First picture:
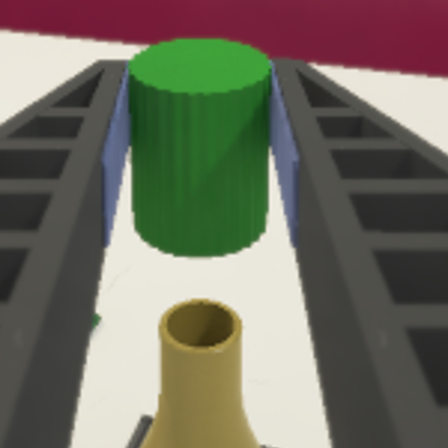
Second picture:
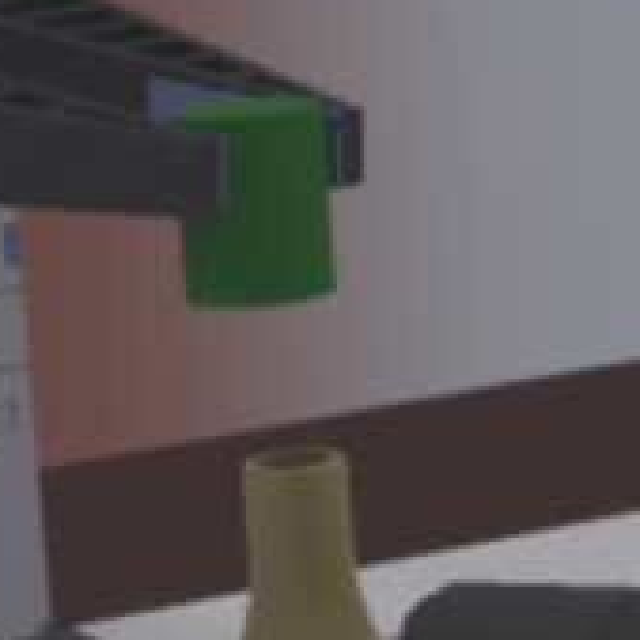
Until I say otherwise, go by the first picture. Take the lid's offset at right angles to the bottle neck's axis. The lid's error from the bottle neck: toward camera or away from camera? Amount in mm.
Toward camera, 4.2 mm.
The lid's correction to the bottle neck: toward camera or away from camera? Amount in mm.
Away from camera, 4.2 mm.
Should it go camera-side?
No.
